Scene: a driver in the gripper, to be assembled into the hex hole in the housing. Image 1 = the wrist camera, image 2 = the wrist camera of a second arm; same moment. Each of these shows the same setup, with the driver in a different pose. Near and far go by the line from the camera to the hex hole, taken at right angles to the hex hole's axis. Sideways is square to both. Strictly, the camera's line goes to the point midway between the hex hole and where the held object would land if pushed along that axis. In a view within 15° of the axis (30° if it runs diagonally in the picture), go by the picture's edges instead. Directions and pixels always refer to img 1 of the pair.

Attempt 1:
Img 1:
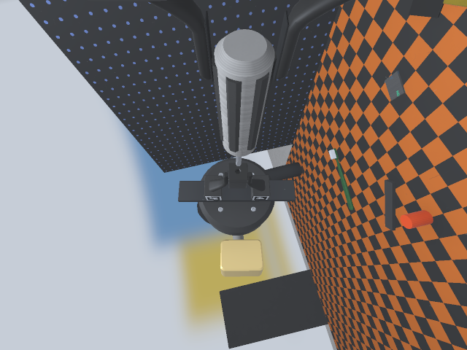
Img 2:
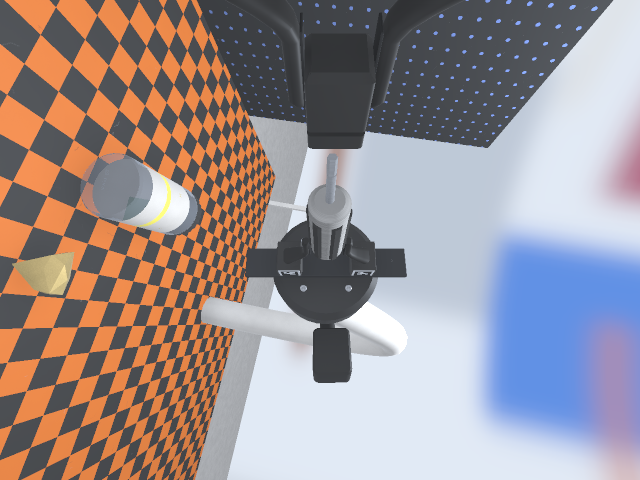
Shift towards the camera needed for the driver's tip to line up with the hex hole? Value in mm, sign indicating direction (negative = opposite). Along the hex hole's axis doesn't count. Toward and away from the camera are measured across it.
0.1

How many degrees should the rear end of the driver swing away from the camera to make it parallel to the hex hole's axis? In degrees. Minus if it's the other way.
0
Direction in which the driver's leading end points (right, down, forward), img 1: [0.00, 0.34, 0.94]

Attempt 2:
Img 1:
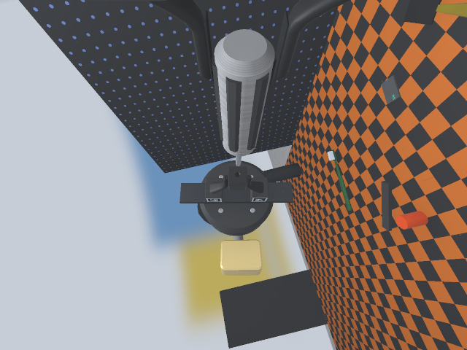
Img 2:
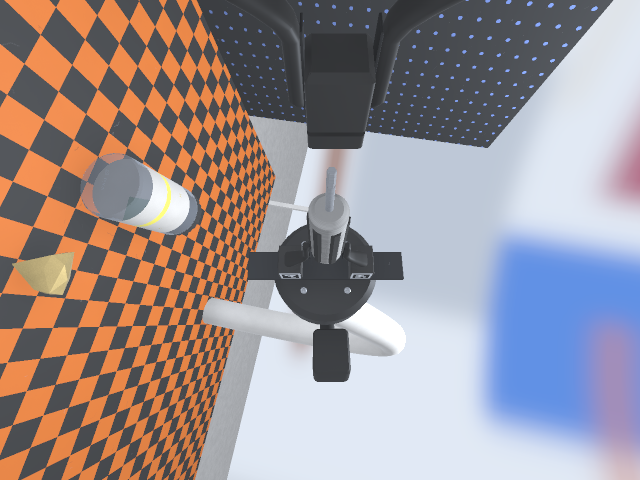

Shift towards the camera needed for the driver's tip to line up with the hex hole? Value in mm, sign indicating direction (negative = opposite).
0.0

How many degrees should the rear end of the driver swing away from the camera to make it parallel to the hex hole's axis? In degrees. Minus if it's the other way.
0
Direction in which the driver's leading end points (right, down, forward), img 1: [0.00, 0.34, 0.94]

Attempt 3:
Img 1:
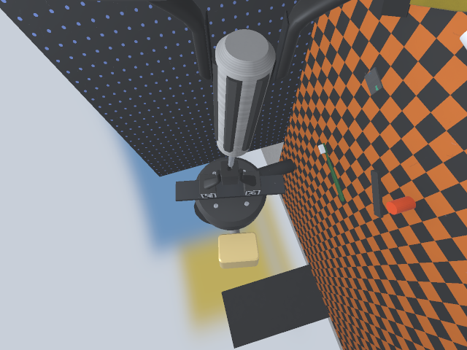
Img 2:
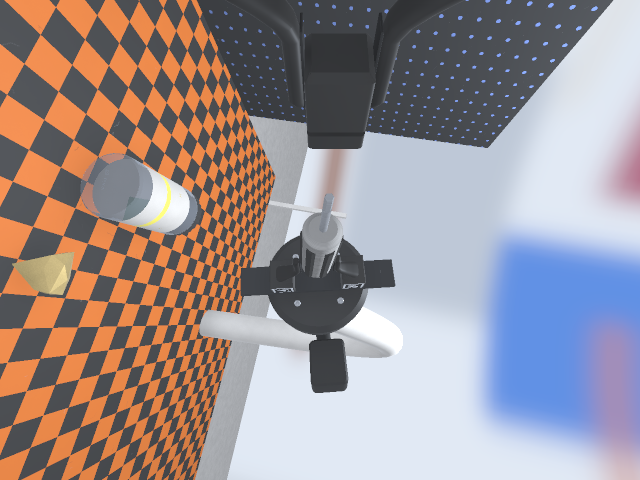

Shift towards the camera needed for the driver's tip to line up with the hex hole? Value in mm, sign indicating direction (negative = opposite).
-8.1

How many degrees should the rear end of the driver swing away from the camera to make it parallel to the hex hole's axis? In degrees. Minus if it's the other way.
0
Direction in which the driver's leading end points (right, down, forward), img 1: [-0.06, 0.35, 0.93]

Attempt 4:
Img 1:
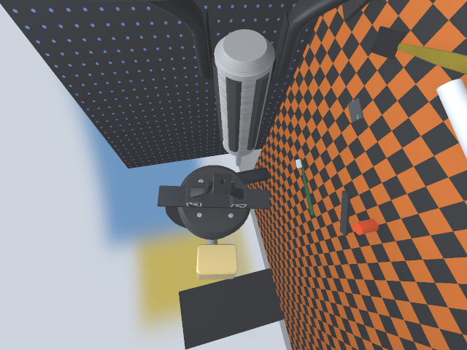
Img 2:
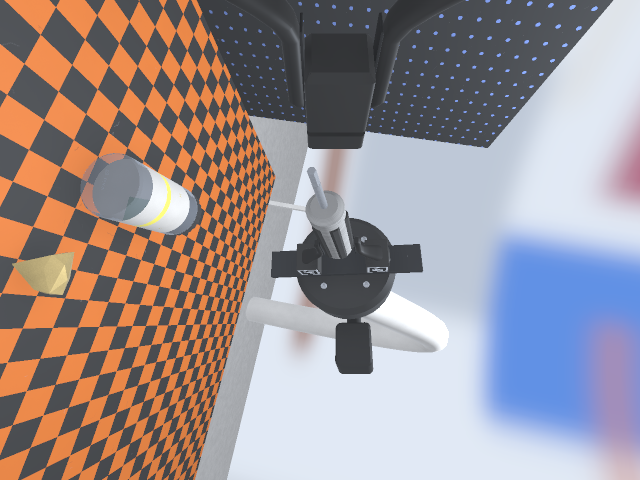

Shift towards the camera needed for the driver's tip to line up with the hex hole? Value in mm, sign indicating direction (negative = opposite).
7.2
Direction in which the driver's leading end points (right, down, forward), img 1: [0.00, 0.34, 0.94]

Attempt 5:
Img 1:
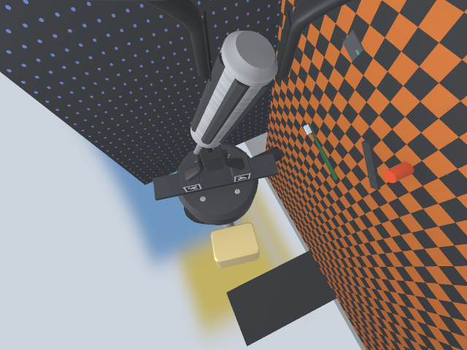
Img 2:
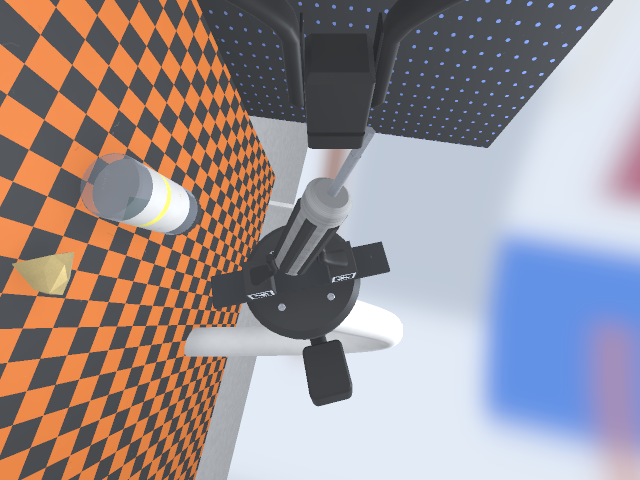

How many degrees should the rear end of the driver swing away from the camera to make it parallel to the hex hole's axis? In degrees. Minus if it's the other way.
11
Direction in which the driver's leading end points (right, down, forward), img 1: [-0.35, 0.24, 0.90]

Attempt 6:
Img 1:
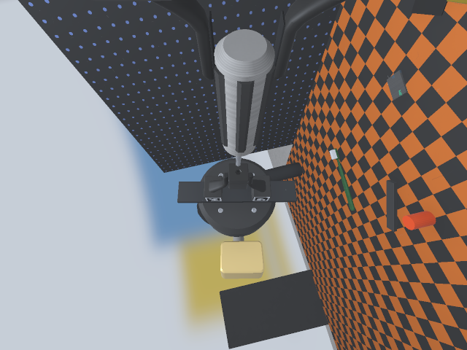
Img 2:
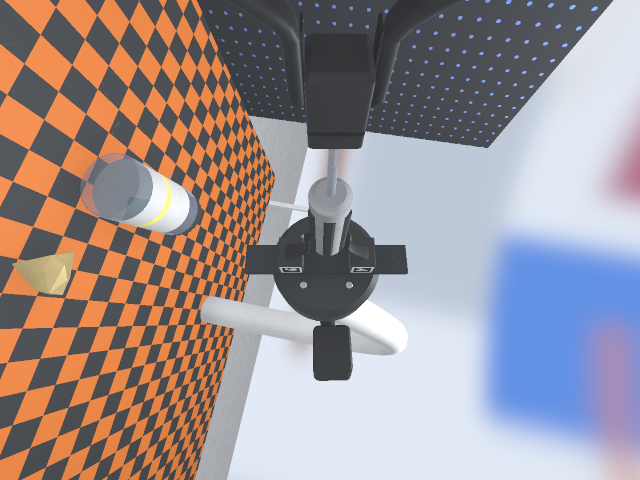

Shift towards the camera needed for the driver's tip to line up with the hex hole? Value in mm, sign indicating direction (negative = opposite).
1.9

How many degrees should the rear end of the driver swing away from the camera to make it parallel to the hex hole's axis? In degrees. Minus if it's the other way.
0
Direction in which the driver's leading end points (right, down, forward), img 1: [0.00, 0.34, 0.94]
